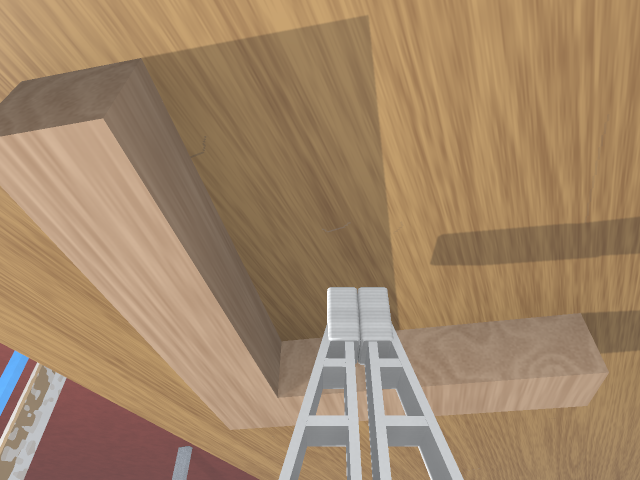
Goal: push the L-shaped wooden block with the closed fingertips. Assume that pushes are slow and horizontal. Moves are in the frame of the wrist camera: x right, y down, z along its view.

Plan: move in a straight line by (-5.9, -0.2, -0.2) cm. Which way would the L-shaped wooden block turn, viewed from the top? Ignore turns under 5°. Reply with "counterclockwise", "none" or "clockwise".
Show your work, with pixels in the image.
The push goes from (355, 300) to (145, 294).
In the image, it goes mostly left.
The center of mass is at (312, 339). Projected to the push's height, it's at (312, 350).
The push's line passes above the center of mass.
Pushing left, above the center of mass, turns it counterclockwise.
Answer: counterclockwise
